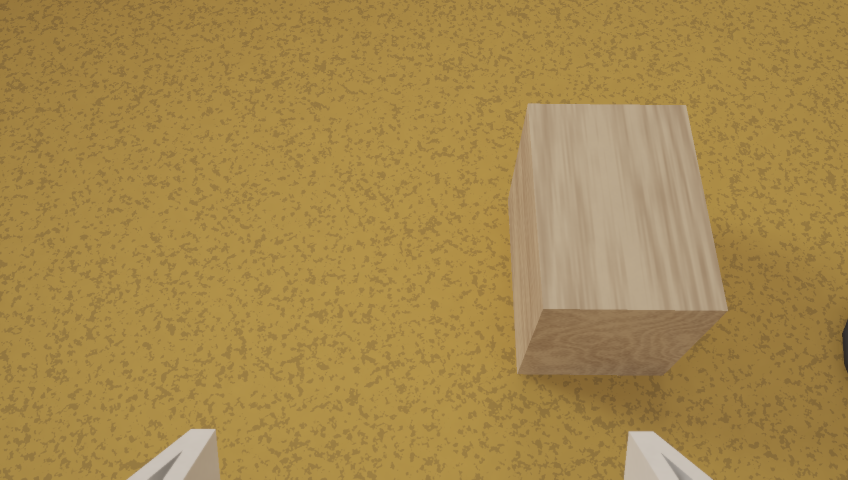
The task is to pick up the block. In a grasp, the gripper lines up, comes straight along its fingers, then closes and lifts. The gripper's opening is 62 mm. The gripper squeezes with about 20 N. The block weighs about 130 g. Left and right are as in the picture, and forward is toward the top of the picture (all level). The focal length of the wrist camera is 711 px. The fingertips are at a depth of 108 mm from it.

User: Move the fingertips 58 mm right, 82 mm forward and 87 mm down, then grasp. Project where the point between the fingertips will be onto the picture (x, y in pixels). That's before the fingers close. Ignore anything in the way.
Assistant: [607, 245]

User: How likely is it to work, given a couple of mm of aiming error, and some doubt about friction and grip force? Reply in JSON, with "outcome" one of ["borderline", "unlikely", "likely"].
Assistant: {"outcome": "likely"}

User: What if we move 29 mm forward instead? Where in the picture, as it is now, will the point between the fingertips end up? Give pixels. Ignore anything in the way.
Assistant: [422, 287]

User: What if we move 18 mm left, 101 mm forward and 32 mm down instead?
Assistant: [352, 82]

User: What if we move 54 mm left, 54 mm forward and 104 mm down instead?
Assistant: [251, 349]
